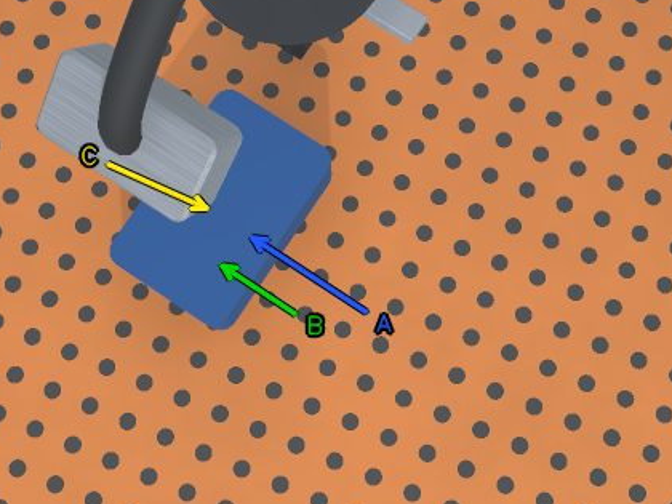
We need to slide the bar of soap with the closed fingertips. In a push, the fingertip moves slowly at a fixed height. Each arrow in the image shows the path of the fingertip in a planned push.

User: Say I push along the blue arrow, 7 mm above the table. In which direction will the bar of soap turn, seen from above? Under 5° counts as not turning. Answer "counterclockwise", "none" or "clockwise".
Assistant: none
